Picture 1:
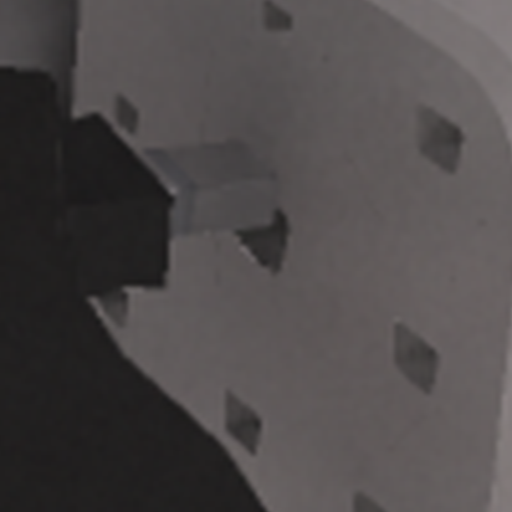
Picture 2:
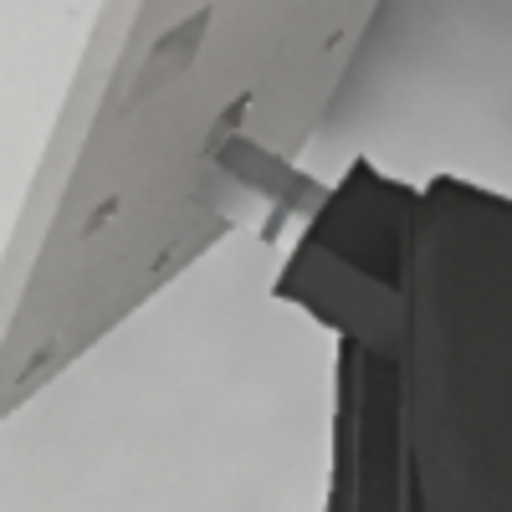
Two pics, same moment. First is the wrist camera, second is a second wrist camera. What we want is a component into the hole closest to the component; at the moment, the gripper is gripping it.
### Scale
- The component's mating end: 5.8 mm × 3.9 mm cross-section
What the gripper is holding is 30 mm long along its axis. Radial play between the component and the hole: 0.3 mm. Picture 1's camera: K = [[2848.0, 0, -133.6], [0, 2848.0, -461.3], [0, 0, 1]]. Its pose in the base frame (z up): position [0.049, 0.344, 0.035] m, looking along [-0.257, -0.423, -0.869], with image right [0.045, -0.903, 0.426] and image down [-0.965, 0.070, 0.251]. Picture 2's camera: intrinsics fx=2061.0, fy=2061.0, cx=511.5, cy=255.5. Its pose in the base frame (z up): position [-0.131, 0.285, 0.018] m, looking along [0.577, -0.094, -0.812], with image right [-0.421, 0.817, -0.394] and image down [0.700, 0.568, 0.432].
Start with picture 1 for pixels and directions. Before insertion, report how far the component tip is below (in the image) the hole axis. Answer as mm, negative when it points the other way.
-2.6
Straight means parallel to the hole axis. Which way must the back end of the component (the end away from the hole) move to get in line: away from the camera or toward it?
Toward it
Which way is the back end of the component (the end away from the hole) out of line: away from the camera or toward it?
Away from the camera
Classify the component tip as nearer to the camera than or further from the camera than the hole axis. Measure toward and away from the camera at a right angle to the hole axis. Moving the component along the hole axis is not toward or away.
Nearer
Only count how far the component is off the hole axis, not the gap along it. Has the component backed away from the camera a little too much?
No
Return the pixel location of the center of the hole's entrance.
[258, 227]
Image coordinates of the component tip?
[258, 185]
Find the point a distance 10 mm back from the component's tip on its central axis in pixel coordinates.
[114, 199]
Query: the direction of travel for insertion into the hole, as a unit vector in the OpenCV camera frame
[0.90, -0.07, 0.42]
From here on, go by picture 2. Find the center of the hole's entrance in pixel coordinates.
[226, 122]
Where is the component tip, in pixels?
[215, 163]
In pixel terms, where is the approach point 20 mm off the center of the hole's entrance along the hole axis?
[444, 273]
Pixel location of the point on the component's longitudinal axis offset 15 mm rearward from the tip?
[385, 264]
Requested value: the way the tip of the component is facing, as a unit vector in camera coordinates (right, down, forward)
[-0.86, -0.51, -0.02]
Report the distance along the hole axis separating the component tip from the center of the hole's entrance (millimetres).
0.7 mm
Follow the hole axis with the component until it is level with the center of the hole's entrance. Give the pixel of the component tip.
[207, 157]
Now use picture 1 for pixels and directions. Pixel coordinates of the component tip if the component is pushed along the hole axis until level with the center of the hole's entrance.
[267, 183]
